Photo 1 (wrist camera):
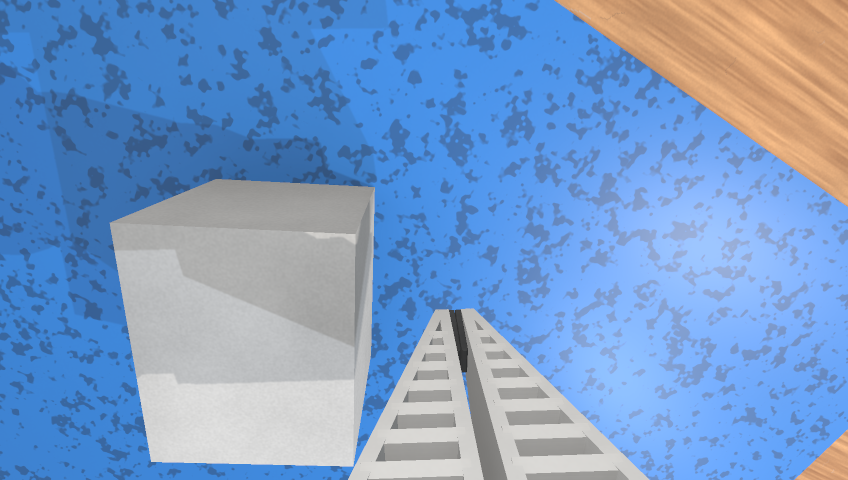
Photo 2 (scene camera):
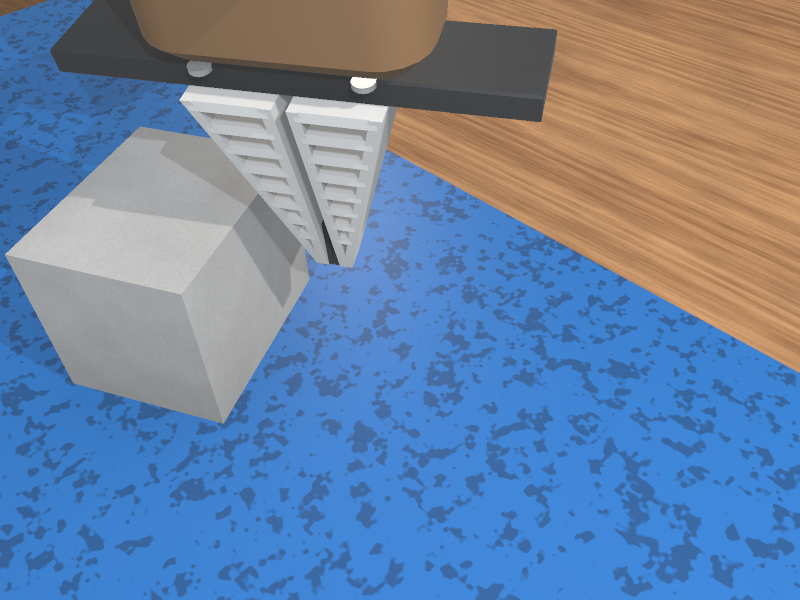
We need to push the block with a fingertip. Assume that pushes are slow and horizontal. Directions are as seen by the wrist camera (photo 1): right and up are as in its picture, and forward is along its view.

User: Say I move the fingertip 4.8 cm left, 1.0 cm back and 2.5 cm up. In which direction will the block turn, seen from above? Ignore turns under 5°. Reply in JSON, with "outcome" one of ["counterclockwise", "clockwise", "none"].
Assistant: {"outcome": "counterclockwise"}

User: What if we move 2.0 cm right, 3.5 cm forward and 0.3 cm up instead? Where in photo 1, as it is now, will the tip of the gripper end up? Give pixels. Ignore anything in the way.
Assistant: (506, 293)

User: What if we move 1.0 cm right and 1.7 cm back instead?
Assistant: (504, 334)
